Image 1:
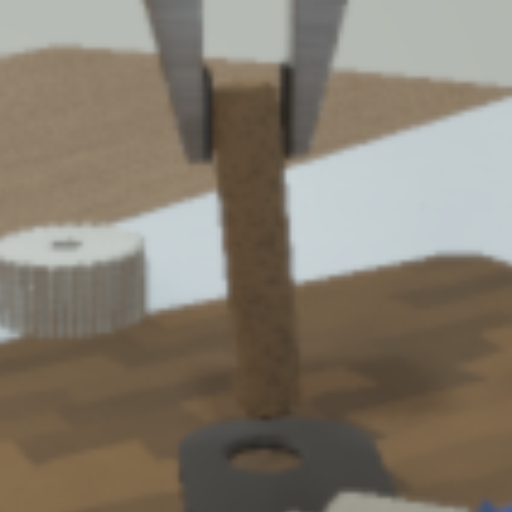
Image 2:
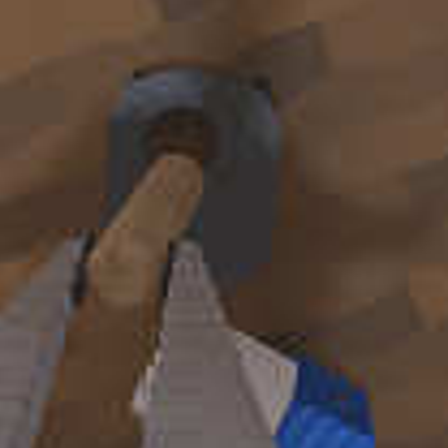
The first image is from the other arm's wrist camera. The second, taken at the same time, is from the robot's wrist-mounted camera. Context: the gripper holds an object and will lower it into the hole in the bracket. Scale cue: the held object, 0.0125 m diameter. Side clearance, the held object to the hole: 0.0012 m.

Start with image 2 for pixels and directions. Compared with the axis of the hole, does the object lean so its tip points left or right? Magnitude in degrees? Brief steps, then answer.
Tip at (176, 180)
50 mm back along its center line: (133, 254)
If it were straight, that would be at (153, 254)
The difference has a component of 19.9 px left
At about 5.77 px/mm, that's 19.9 / 5.77 = 3.4 mm
Its back end leans asin(3.4 / 50) = 4° that way, so its tip points right
So: 4° right

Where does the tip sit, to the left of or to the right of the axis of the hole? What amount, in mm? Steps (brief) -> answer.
Tip at (176, 180), hole at (181, 145)
Gap along the axis ≈ 11.3 mm
Pushed straight in, it lands at (180, 168)
Its miss has a component of 1.3 px left
Scale that way ≈ 4.39 px/mm
Offset = 1.3 / 4.39 = 0.3 mm
So: 0.3 mm left

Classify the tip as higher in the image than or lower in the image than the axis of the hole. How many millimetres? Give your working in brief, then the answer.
Tip at (176, 180), hole at (181, 145)
Gap along the axis ≈ 11.3 mm
Pushed straight in, it lands at (180, 168)
Its miss has a component of 22.5 px toward the bottom of the picture
Scale that way ≈ 4.29 px/mm
Offset = 22.5 / 4.29 = 5.2 mm
So: 5.2 mm lower

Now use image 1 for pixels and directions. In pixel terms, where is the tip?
(269, 409)

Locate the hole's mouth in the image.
(265, 452)

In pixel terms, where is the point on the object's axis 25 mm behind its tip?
(259, 283)

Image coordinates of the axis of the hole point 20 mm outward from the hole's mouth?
(265, 356)

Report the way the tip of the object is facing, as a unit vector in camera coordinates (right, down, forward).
[0.14, 0.95, 0.28]

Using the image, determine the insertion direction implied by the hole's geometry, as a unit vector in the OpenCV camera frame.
[0.07, 0.96, 0.28]

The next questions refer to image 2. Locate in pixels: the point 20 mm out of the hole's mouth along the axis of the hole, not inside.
(174, 166)

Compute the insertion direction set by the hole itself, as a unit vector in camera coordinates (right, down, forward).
[-0.01, -0.27, 0.96]

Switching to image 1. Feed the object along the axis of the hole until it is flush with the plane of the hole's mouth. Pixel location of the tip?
(268, 463)
